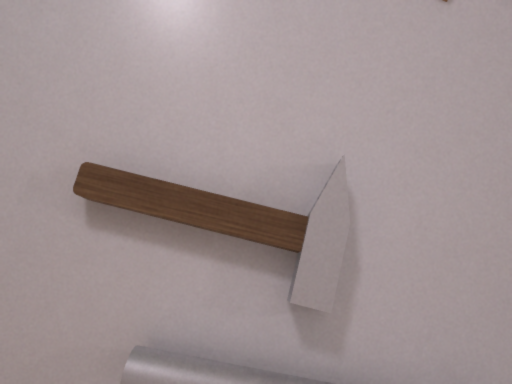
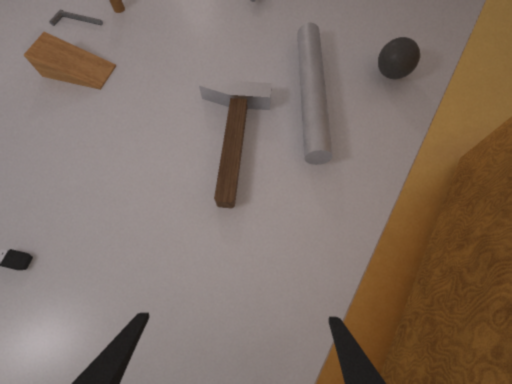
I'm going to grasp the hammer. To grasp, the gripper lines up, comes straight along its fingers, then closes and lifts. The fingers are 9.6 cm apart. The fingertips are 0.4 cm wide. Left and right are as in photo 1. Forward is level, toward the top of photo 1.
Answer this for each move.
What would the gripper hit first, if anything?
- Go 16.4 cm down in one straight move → The table
